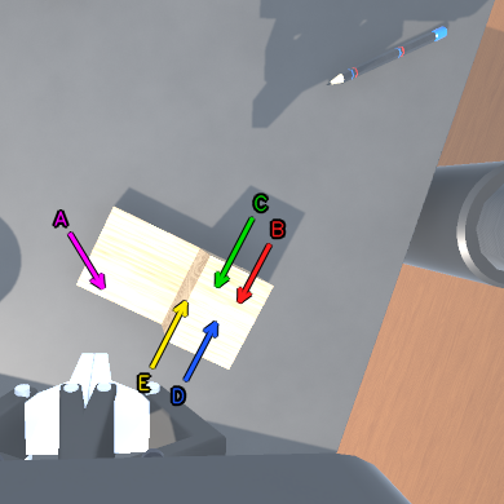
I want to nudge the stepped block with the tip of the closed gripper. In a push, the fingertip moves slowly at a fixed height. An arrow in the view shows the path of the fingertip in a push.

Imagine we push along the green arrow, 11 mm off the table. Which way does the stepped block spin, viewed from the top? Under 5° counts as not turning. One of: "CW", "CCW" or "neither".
CW
